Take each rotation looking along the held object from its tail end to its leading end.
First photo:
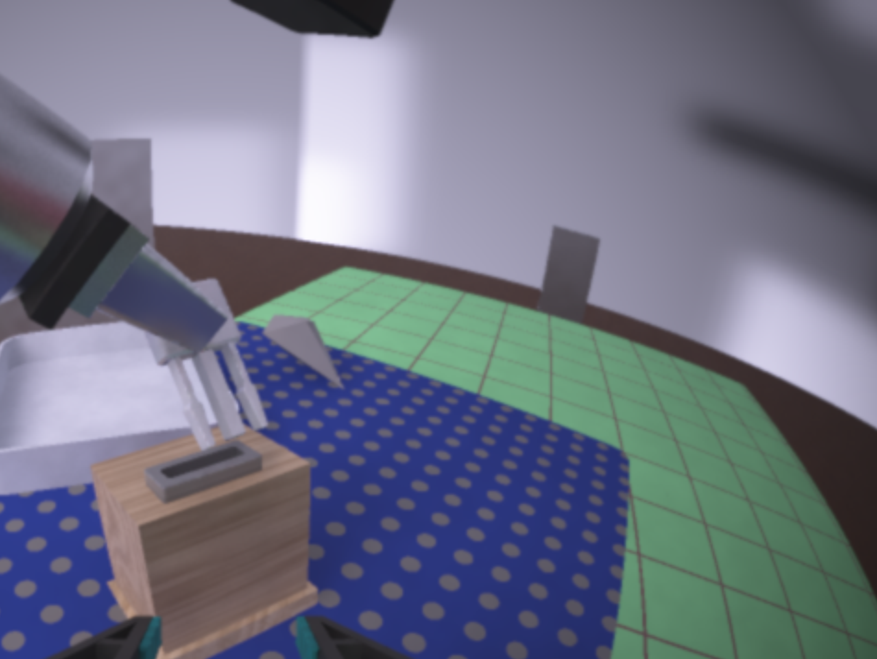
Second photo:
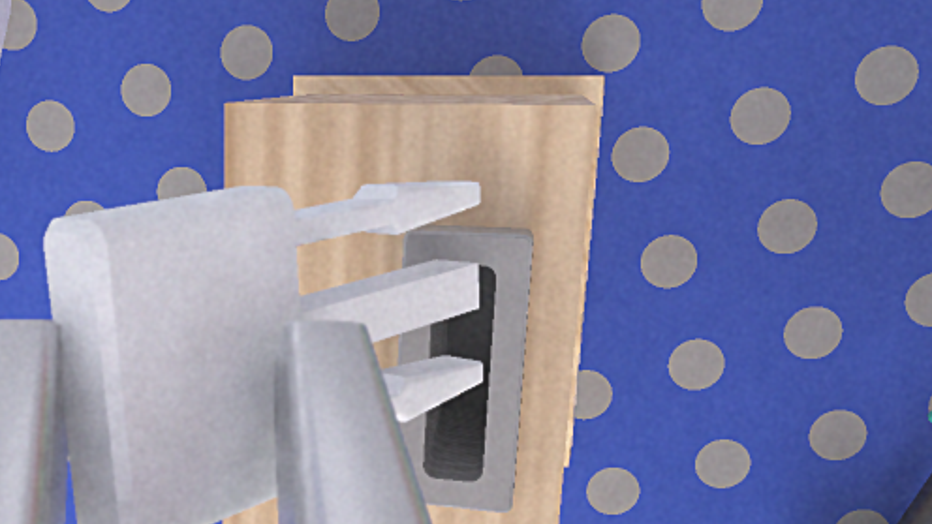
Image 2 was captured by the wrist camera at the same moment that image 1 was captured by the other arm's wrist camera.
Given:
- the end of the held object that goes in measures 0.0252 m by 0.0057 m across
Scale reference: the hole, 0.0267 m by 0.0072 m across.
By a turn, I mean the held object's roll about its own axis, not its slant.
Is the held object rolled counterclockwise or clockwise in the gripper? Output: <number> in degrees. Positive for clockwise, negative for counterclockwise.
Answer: -8
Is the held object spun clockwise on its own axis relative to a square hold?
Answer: No
